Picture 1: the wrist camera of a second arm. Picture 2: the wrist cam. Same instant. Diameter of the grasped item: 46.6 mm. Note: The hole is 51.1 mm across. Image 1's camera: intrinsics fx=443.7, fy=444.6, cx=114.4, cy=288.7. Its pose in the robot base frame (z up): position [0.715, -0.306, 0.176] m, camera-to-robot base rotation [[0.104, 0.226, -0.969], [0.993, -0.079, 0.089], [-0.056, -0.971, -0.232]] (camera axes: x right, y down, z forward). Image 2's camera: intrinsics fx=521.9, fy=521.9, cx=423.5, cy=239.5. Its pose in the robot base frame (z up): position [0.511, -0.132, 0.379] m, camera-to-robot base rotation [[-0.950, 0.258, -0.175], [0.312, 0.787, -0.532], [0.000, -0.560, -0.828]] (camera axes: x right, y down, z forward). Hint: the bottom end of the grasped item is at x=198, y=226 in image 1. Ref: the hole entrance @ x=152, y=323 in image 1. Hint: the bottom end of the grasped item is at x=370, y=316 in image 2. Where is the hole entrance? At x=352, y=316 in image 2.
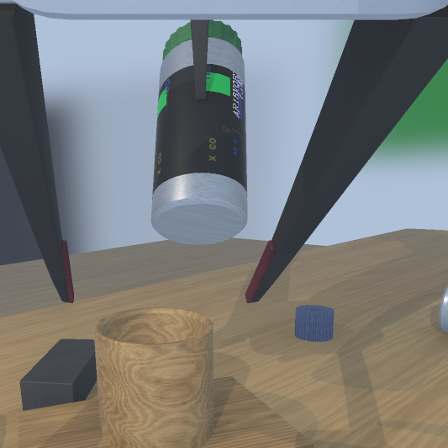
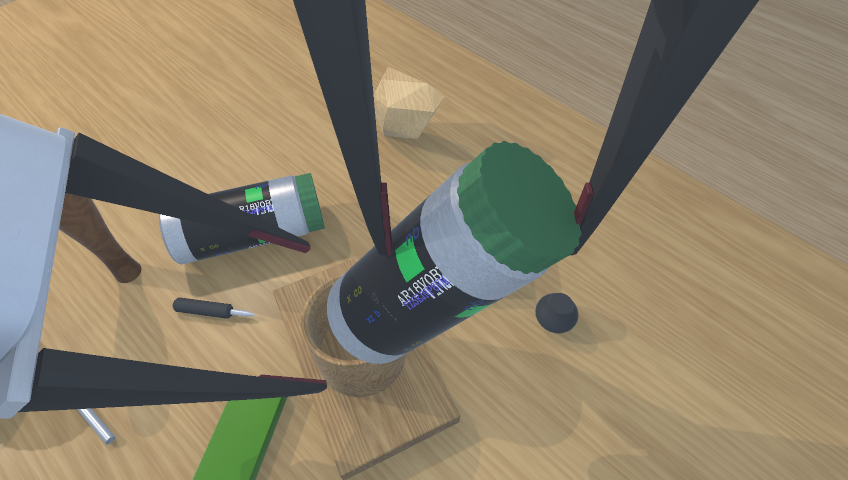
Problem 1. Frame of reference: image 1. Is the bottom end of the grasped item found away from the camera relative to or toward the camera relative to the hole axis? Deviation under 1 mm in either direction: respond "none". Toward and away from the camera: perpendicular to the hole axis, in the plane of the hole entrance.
away

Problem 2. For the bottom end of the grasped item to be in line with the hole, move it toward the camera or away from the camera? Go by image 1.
toward

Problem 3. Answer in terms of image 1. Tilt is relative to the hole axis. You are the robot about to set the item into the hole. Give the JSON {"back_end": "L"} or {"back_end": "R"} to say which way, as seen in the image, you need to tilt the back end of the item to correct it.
{"back_end": "L"}

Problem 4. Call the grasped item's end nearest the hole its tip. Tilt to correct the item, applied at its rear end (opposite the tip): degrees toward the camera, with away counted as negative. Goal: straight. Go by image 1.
34°
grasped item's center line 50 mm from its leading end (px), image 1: x=200, y=141
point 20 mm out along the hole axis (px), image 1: x=151, y=284
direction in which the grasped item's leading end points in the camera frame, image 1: [-0.08, 0.94, -0.33]
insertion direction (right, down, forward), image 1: [0.06, 0.97, 0.23]
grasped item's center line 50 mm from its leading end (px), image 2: x=429, y=273
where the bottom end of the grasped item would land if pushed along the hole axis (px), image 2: x=377, y=353
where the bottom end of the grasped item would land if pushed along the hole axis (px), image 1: x=199, y=314
